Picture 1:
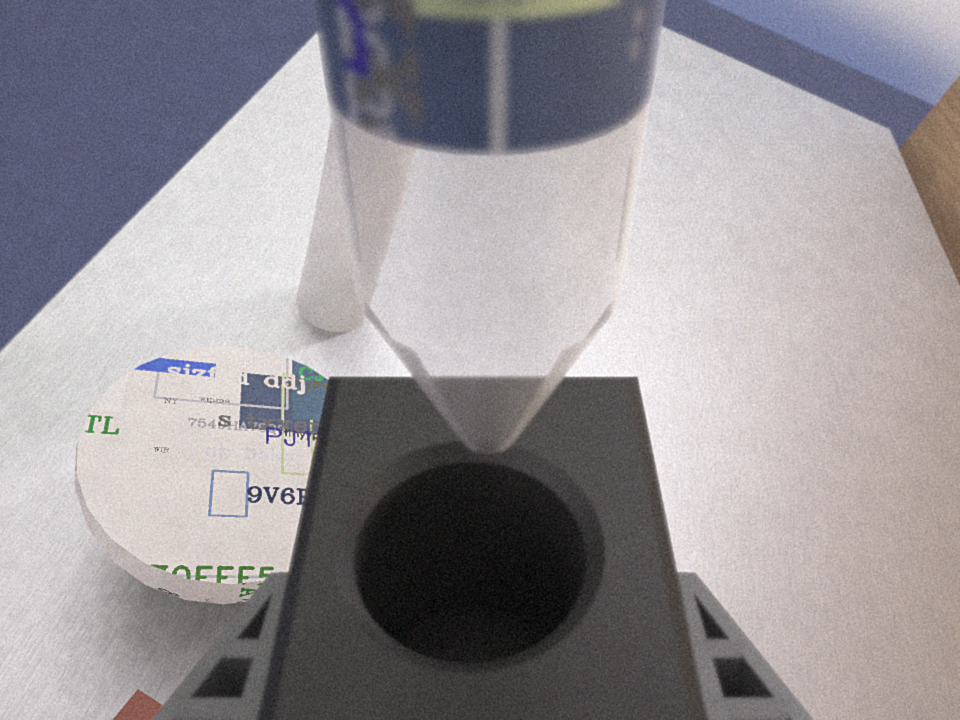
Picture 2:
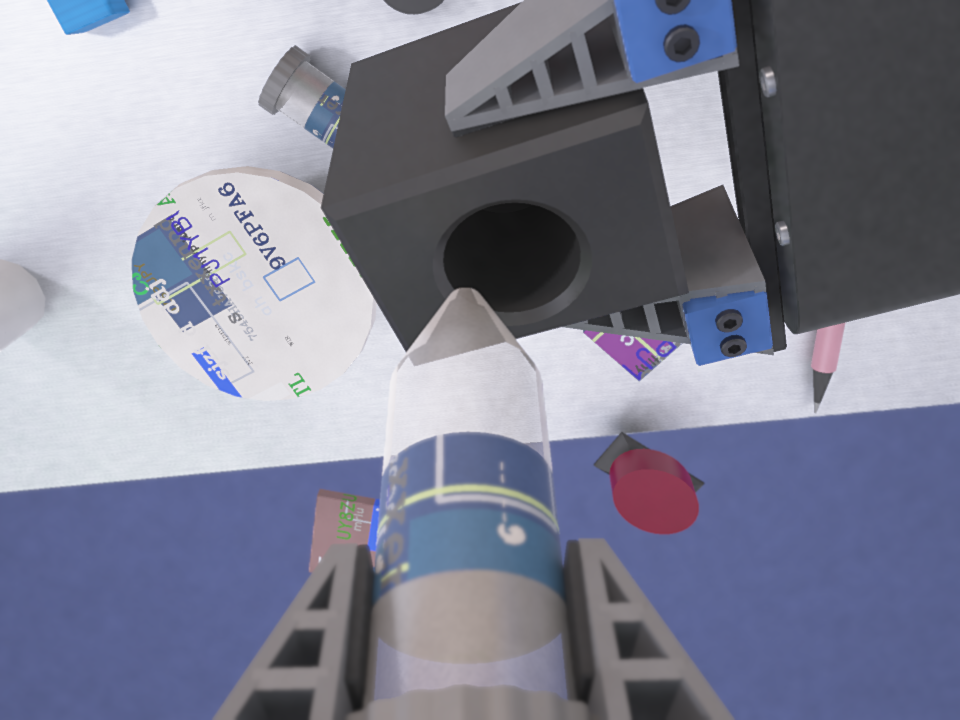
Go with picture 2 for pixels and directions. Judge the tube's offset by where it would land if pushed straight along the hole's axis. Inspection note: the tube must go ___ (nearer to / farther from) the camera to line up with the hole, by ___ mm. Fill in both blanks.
Nearer to, 1 mm
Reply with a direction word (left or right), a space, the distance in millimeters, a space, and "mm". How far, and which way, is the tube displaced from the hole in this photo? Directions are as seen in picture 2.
left 9 mm
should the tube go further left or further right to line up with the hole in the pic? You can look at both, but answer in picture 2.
further right
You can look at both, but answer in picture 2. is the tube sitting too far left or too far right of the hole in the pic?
too far left
